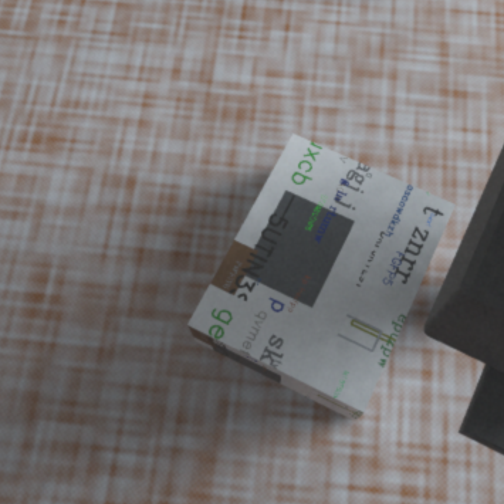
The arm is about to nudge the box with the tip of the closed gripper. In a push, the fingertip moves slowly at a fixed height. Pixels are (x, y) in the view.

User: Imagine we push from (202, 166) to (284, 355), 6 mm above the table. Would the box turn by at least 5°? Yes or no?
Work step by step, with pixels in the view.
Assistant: In the view, it goes mostly down.
The center of mass is at (323, 273). Projected to the push's height, it's at (322, 279).
The push's line passes left of the center of mass.
Pushing down, left of the center of mass, turns it counterclockwise.
Answer: Yes
